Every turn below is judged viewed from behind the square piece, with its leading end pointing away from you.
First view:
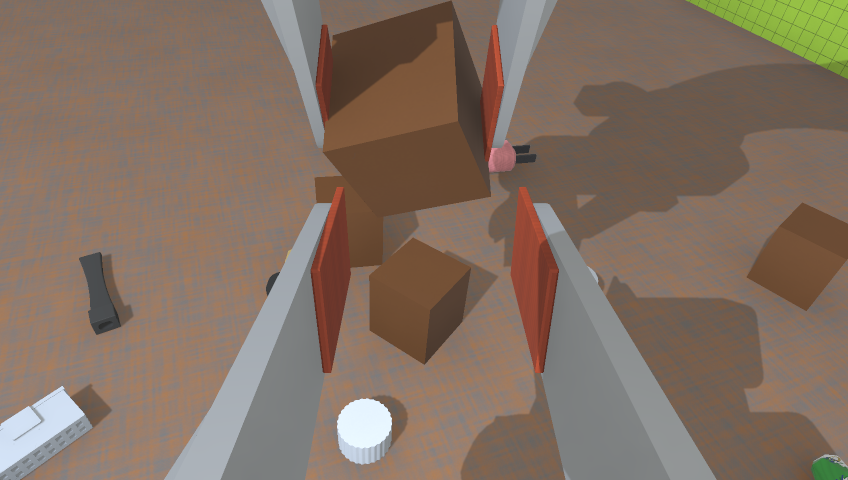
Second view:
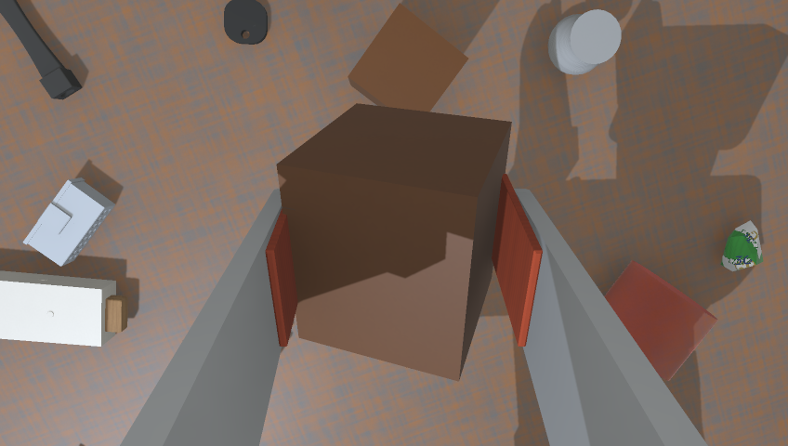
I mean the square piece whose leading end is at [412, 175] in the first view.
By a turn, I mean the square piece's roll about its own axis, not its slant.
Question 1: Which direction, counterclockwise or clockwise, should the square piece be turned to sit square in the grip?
counterclockwise

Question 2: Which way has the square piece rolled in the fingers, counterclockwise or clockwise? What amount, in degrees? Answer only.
clockwise, 20°
